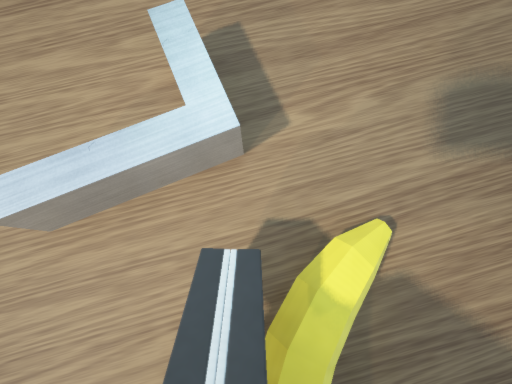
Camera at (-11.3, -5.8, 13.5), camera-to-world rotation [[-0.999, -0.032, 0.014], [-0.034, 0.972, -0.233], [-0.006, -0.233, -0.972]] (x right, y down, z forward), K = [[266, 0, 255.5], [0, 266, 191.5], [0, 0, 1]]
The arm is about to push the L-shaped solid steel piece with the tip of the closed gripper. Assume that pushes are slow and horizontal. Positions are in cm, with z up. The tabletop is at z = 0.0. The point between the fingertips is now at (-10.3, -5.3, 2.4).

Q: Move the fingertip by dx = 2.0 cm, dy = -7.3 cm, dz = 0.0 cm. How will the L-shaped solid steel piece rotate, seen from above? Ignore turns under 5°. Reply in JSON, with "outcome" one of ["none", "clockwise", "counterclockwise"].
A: {"outcome": "counterclockwise"}

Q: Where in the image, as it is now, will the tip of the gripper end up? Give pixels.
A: (198, 102)

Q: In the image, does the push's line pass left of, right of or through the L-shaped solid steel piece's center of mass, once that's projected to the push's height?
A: Right of it
